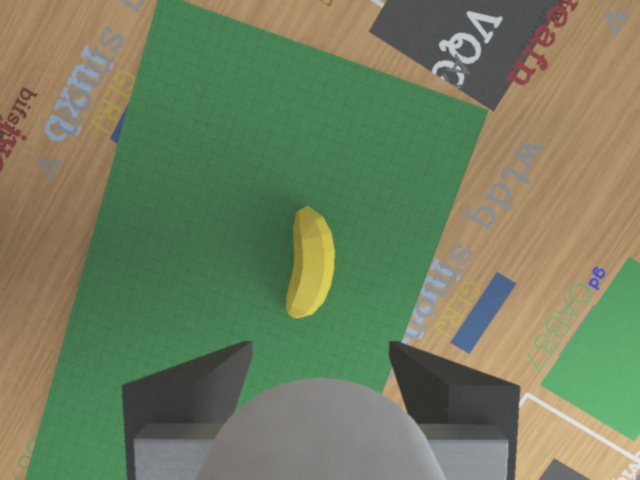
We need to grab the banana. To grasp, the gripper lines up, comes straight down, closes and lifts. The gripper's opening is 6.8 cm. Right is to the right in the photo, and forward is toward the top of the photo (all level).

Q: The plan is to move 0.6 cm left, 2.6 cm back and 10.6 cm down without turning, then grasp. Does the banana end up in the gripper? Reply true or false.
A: false
